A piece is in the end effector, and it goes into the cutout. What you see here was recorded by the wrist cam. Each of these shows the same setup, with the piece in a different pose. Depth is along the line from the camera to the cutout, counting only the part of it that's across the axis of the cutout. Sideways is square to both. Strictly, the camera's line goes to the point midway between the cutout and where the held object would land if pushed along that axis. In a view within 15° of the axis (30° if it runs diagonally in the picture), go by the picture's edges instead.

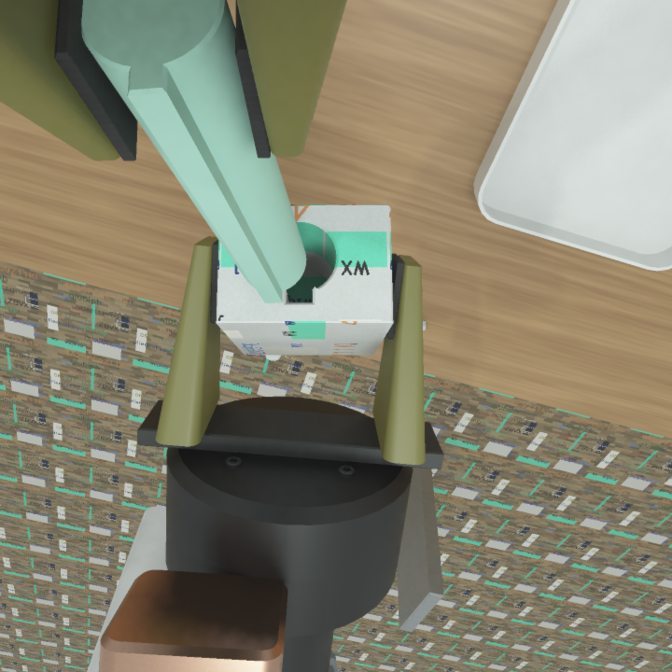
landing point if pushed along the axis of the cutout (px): (274, 264)

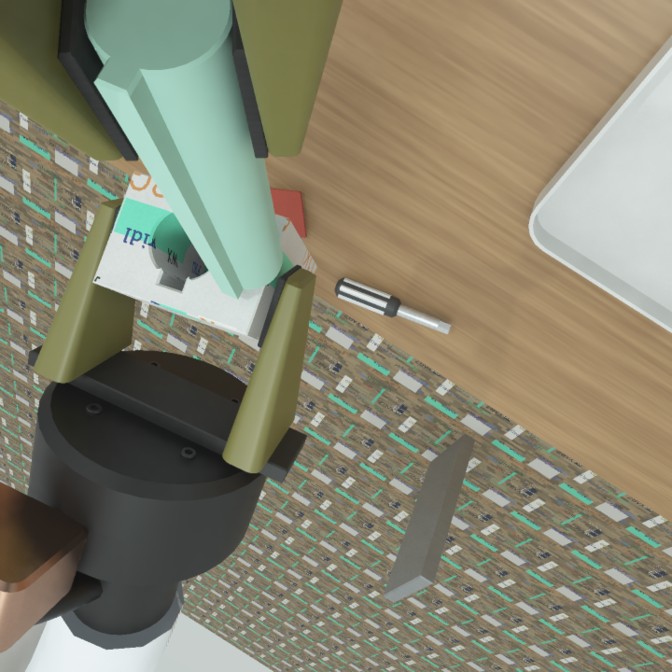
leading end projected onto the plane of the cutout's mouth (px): (251, 259)

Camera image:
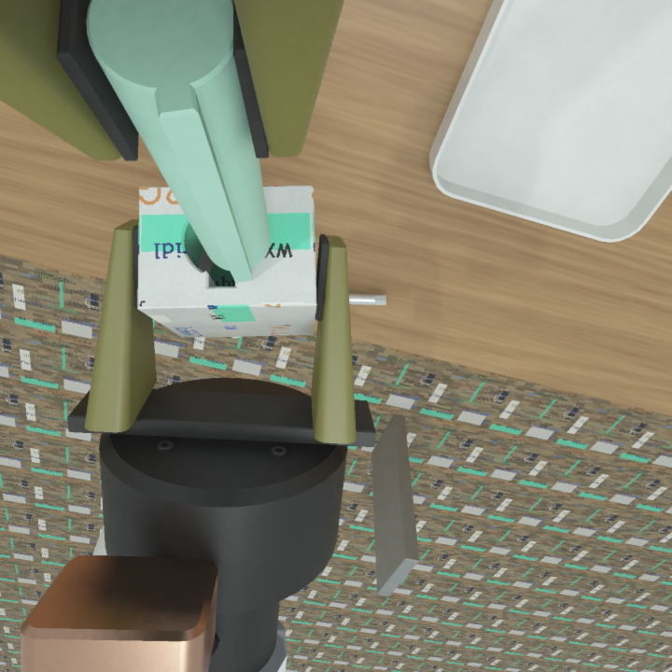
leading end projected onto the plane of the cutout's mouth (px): (237, 240)

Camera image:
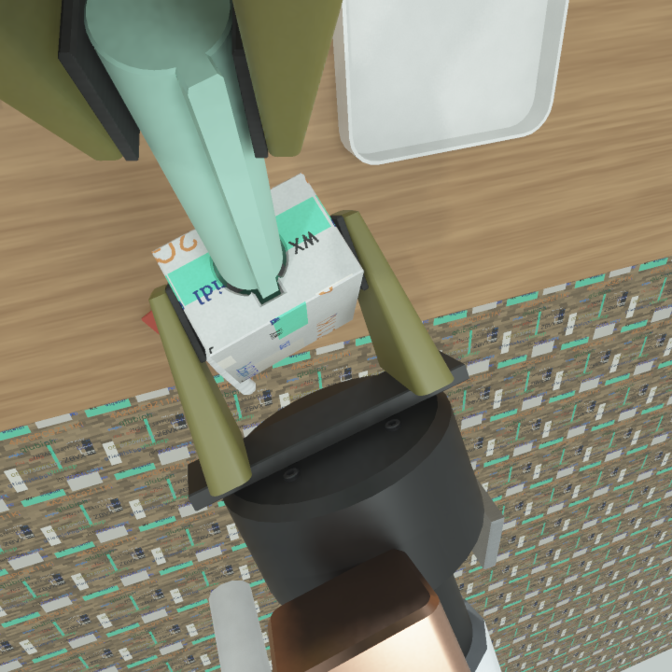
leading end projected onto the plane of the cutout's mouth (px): (250, 260)

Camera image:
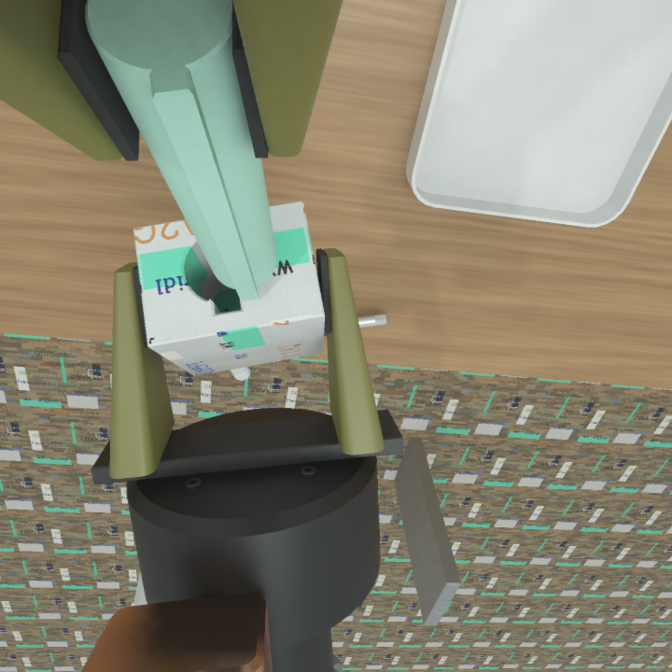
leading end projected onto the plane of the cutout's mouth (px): (244, 261)

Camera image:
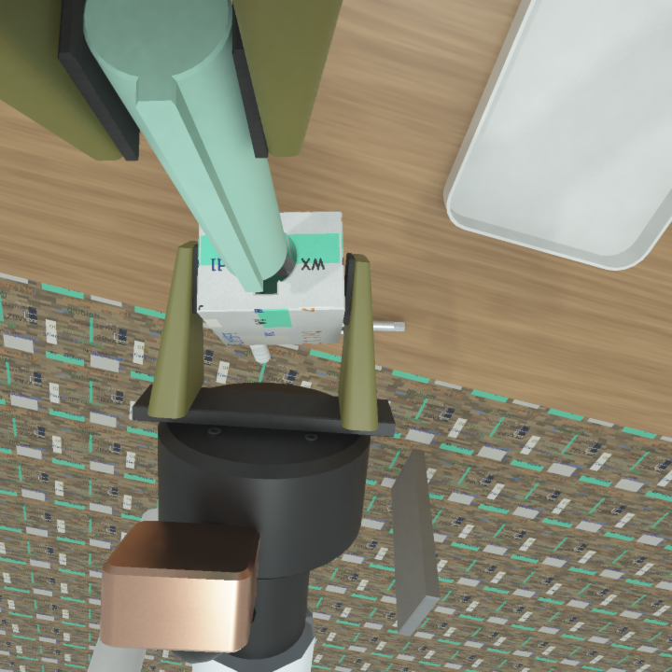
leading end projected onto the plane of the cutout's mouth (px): (265, 283)

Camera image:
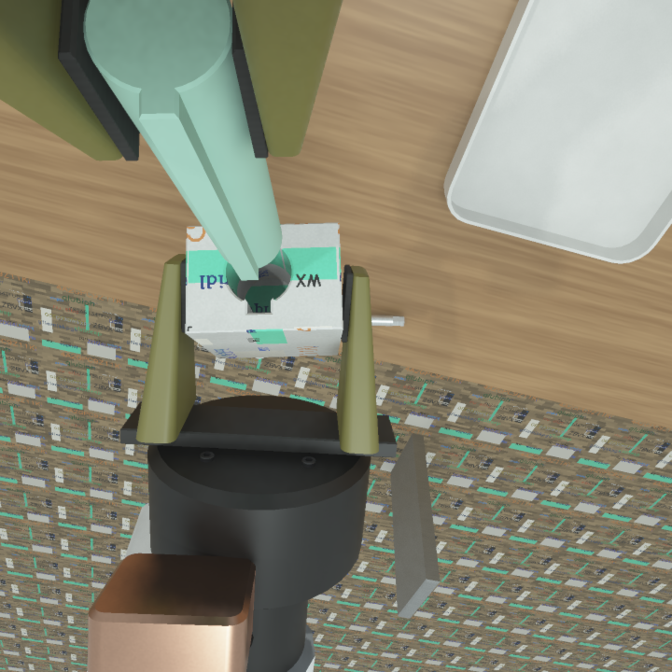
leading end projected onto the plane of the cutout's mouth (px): (257, 261)

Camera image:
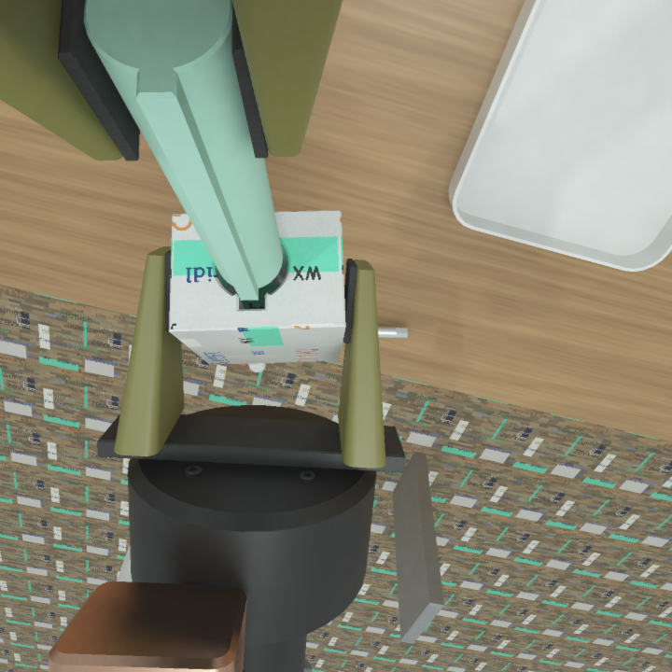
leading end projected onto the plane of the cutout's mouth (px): (251, 262)
